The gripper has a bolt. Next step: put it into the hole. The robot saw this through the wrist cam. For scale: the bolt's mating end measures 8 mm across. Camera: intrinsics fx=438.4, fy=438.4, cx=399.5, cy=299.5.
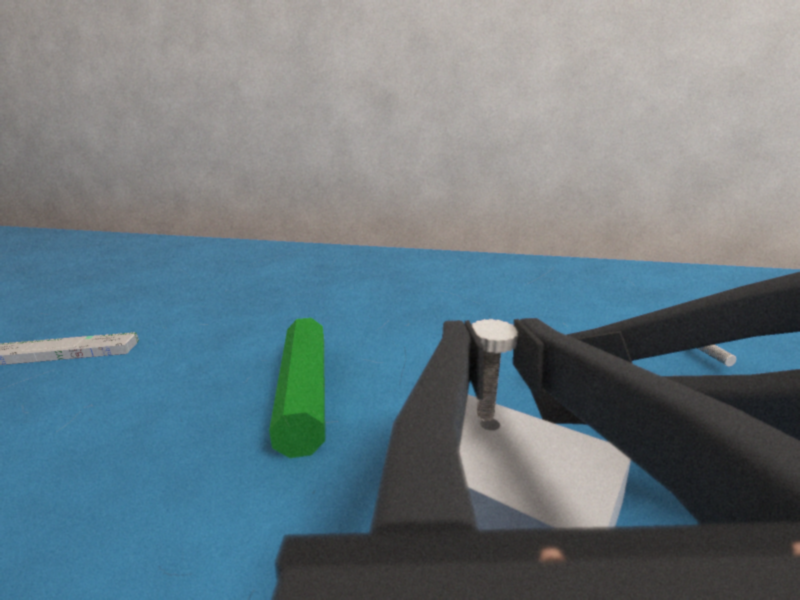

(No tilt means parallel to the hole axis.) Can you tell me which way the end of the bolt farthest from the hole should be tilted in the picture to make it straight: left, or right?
Left

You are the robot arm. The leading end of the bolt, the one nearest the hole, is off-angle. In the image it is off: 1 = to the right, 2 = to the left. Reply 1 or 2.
2

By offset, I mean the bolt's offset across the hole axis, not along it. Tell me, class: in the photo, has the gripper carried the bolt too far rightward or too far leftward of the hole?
It has carried it too far leftward.

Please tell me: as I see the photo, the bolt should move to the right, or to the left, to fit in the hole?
To the right

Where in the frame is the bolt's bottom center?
[485, 415]

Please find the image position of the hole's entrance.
[490, 424]

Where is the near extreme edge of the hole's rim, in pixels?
[489, 430]

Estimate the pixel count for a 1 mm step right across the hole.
2.3

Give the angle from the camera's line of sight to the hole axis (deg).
53

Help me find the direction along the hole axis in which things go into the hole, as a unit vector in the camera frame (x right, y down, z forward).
[0.03, 0.93, 0.36]

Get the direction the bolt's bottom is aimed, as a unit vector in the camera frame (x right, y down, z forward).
[-0.01, 0.92, 0.39]

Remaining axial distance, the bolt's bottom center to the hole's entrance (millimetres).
4.4 mm

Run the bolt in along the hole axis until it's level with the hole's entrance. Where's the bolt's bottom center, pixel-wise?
[484, 423]

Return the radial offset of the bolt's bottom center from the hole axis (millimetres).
2.3
